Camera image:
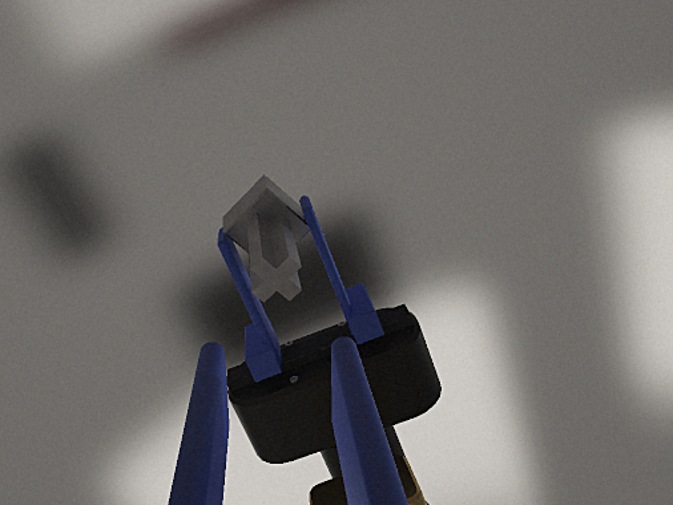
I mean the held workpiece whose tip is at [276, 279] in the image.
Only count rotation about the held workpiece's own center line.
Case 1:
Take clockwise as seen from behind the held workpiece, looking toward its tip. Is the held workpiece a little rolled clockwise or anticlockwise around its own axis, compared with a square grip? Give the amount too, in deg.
Clockwise, 25.0°
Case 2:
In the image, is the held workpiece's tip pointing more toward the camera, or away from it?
Toward
